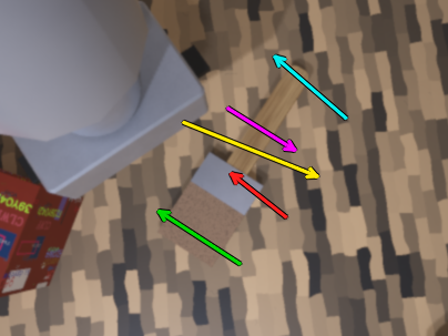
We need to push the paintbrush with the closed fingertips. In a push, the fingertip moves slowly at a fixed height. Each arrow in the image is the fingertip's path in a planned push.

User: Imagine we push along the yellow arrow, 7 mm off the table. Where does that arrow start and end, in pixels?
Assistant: From (183, 122) to (316, 176)

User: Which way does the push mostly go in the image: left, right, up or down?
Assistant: right

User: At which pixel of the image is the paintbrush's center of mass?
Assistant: (233, 175)

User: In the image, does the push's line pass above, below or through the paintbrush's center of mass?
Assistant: Above it

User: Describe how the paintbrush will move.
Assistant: It slides, and turns clockwise by about 45° (seen from above).
